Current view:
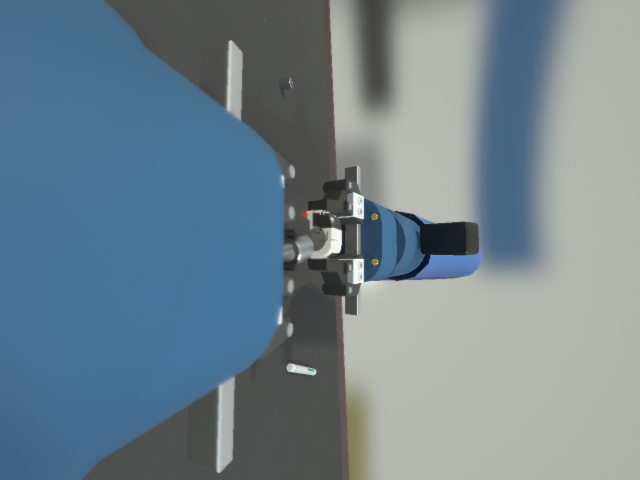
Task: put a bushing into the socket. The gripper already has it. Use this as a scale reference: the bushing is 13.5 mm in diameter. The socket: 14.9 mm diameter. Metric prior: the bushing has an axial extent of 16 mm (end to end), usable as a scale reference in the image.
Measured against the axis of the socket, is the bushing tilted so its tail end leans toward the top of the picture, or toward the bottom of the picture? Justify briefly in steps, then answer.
Leading end at [300, 247]
10 mm back along its center line: [291, 250]
If it were straight, that would be at [292, 246]
The difference has a component of 3.8 px toward the bottom of the picture
At about 2.2 px/mm, that's 3.8 / 2.2 = 1.7 mm
Its tail end leans asin(1.7 / 10) = 10° that way, so its leading end points toward the top of the picture
So: down
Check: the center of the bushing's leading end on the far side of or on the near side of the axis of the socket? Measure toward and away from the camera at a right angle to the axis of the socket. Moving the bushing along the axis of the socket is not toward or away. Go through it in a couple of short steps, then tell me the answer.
Leading end at [300, 247], socket at [314, 238]
Gap along the axis ≈ 29.9 mm
Pushed straight in, it lands at [321, 249]
Its miss has a component of 8.5 px to the near side
Scale that way ≈ 1.58 px/mm
Offset = 8.5 / 1.58 = 5.4 mm
So: near side
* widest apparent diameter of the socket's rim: 25 px
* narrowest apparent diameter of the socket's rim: 23 px
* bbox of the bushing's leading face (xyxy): [288, 233, 313, 260]
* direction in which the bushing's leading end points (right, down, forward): [0.35, -0.11, 0.93]
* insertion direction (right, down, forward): [0.34, 0.06, 0.94]
